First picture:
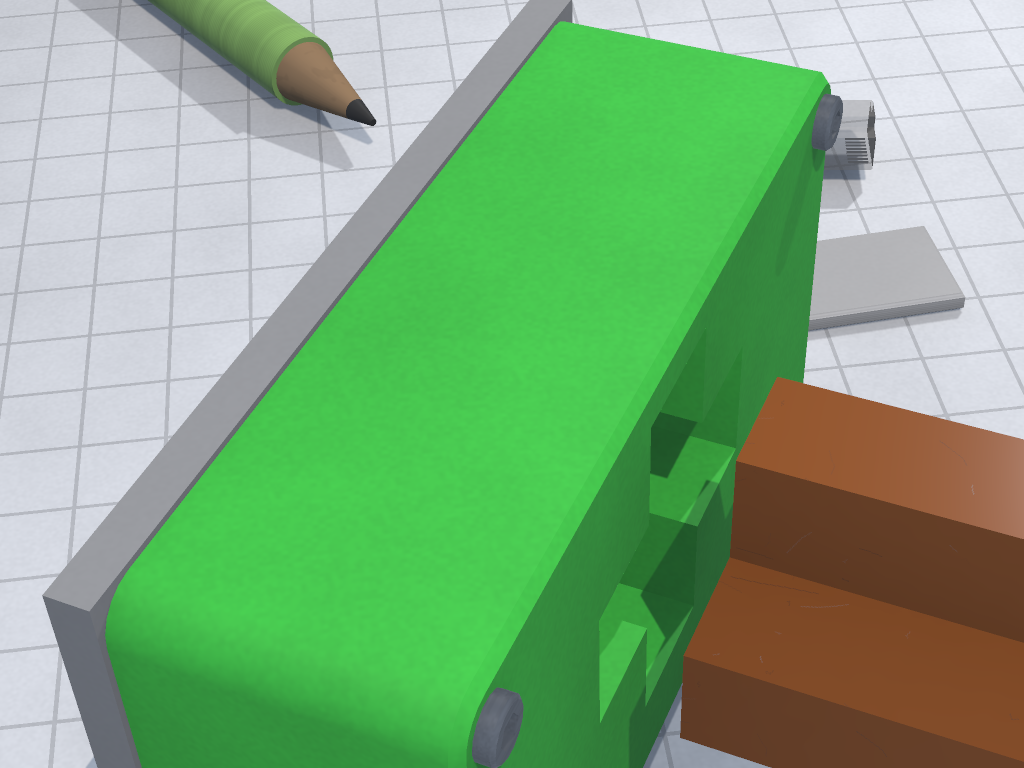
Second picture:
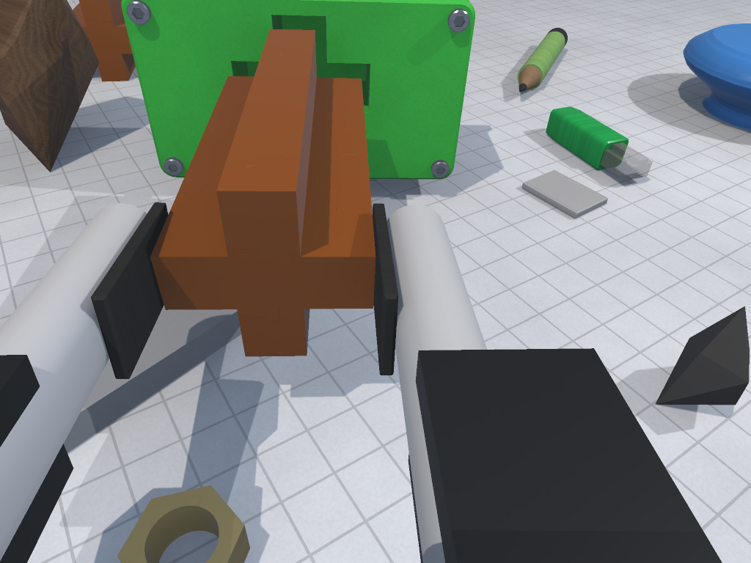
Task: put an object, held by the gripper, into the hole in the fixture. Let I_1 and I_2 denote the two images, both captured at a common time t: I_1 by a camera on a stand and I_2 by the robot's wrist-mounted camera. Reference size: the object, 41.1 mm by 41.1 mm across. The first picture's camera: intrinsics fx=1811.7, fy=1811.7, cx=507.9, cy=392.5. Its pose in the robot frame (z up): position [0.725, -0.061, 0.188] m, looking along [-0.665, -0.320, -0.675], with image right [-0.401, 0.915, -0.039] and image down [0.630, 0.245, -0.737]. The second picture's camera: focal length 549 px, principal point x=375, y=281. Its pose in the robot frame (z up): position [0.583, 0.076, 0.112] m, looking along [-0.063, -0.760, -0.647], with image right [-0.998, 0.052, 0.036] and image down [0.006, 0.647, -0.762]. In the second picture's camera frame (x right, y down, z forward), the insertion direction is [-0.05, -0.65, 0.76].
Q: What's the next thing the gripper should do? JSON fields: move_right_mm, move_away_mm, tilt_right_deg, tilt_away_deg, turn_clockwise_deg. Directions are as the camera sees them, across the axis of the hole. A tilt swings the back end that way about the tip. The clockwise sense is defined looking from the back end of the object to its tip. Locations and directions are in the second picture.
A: {"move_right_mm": 1.4, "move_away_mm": -0.2, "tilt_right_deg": 0, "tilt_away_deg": 0, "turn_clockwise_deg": 0}
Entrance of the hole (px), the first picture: x=674, y=525
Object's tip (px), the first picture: x=746, y=556
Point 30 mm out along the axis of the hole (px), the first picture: x=945, y=603
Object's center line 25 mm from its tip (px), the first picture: x=978, y=623
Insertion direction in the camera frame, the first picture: [-0.91, -0.25, 0.32]
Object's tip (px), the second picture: x=296, y=98
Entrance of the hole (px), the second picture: x=302, y=87
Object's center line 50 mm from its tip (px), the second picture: x=284, y=177
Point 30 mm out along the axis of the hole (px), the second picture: x=296, y=127
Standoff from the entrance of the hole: 9 mm
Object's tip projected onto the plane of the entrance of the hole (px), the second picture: x=298, y=87
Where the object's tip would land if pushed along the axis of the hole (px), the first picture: x=670, y=534
